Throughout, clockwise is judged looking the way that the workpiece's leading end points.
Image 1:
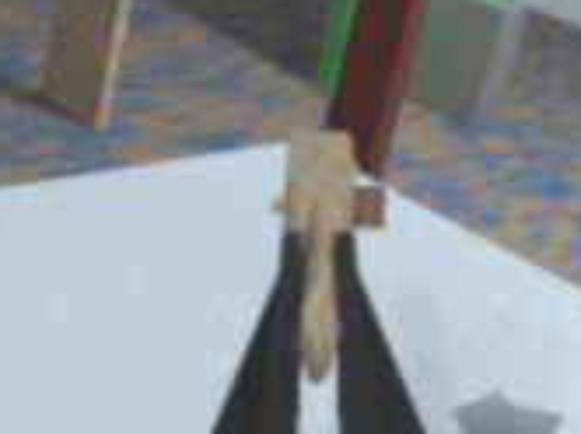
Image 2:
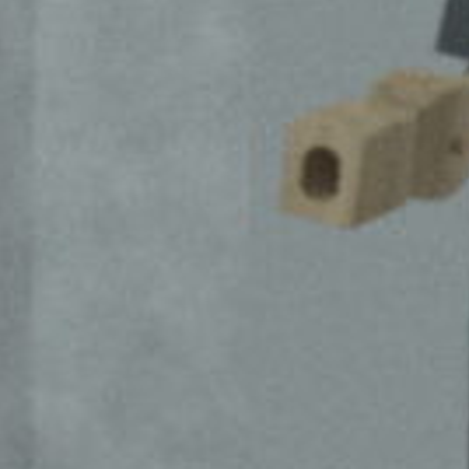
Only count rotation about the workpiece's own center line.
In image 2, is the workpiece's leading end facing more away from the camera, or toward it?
Toward
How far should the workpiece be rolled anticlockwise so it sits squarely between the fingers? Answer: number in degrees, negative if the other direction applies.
+3
